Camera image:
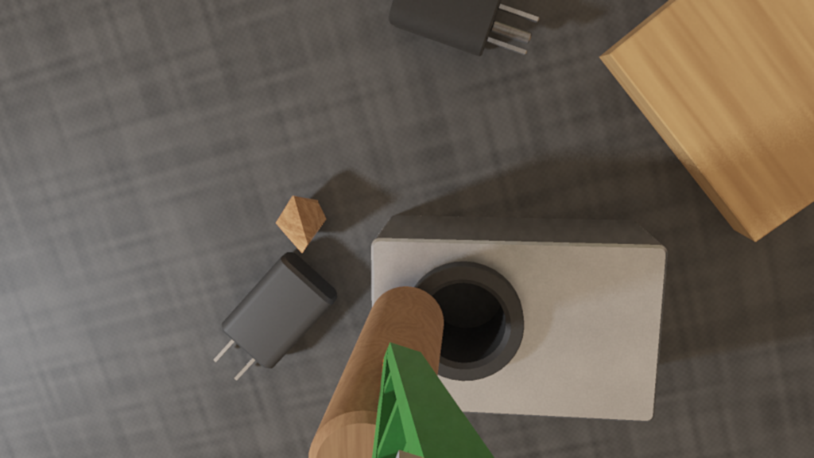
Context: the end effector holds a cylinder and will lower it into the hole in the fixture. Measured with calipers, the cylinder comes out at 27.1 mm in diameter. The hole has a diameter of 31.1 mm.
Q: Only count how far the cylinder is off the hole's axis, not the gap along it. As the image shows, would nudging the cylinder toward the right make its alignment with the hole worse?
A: No

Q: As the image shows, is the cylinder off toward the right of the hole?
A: No

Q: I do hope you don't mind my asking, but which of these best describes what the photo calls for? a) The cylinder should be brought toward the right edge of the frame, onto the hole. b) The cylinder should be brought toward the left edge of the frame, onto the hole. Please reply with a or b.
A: a
